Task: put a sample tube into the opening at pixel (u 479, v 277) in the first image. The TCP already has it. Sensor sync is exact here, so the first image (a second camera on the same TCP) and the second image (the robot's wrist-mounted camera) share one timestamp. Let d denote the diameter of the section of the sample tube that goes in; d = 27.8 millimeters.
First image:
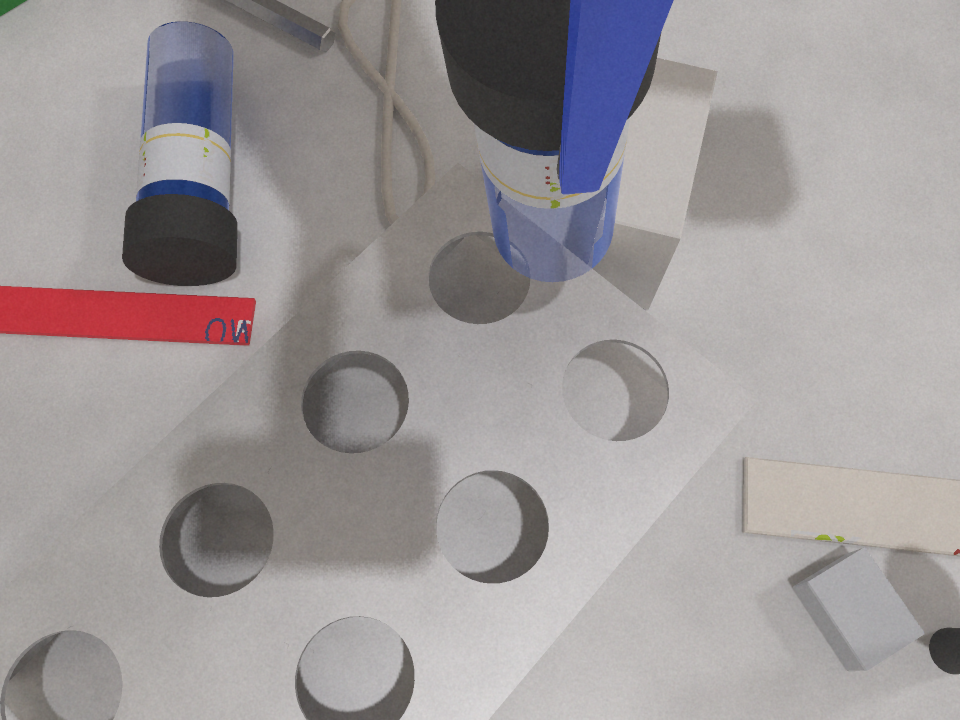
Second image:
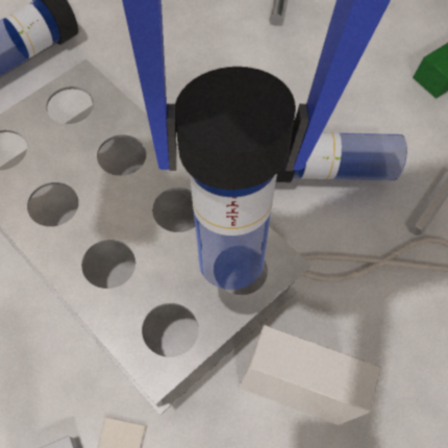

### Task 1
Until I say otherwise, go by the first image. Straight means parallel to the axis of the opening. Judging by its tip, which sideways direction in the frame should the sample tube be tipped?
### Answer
Left
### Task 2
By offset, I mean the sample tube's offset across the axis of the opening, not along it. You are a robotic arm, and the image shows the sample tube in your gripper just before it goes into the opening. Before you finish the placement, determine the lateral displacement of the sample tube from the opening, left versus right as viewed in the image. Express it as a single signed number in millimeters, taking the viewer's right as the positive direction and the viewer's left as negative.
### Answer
+18 mm
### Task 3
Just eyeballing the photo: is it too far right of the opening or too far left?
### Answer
It's too far right.
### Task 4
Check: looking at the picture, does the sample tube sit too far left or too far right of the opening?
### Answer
Too far right
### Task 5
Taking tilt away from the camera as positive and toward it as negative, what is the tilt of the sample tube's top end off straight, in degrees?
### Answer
-5.1°
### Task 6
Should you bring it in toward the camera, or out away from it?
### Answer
Out away from it
